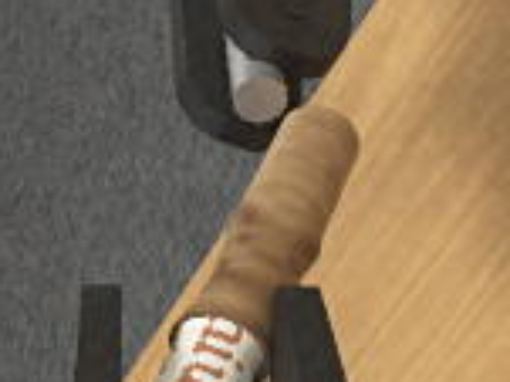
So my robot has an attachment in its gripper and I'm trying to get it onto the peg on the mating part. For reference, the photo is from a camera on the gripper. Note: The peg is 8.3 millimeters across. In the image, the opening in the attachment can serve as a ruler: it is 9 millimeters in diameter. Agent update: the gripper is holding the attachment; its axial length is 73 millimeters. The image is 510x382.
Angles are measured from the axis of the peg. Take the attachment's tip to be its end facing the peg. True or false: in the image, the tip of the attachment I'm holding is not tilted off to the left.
True
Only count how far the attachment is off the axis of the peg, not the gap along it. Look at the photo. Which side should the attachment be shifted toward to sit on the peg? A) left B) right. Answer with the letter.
A
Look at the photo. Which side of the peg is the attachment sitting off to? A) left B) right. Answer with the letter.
B
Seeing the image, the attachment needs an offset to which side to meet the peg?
The left
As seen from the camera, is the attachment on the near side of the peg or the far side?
far
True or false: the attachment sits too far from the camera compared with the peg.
True
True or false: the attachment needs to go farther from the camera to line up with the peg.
False
